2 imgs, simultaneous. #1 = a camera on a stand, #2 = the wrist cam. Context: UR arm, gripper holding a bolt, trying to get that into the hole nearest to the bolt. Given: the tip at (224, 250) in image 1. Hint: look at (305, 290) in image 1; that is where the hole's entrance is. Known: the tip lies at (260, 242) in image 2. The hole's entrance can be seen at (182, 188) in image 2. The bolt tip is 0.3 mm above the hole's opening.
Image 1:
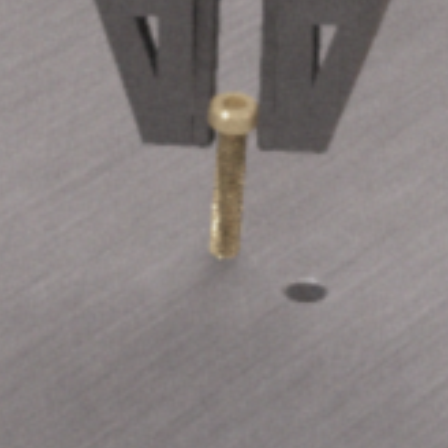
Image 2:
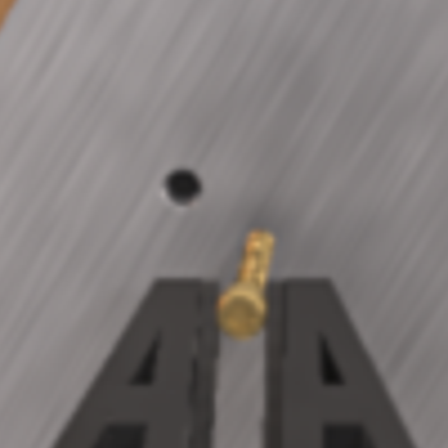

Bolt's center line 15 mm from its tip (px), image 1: (233, 118)
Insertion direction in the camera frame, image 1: [-0.06, 0.83, 0.55]
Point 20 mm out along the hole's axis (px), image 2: (152, 282)
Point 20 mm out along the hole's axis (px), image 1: (311, 104)

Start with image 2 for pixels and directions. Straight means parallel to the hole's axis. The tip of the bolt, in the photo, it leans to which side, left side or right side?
right
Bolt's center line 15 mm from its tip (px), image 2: (242, 308)
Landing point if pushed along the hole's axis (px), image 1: (224, 252)
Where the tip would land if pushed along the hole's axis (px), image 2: (260, 241)

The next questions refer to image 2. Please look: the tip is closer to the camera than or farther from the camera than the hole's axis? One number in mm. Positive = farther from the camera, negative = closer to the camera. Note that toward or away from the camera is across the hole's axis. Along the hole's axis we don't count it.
4

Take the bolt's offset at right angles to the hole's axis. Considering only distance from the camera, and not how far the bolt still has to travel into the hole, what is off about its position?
It is too far from the camera

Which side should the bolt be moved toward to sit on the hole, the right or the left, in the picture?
left

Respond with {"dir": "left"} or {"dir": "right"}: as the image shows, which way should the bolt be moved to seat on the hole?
{"dir": "left"}
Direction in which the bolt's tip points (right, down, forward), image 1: [-0.10, 0.79, 0.60]

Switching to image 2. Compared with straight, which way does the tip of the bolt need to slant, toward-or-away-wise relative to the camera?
Toward the camera

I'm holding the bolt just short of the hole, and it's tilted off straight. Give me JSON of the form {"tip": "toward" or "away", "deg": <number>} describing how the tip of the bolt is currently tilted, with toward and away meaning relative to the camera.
{"tip": "away", "deg": 3}

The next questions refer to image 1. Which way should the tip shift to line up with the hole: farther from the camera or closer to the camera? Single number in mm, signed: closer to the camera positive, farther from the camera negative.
7

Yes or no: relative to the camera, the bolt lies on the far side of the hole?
Yes
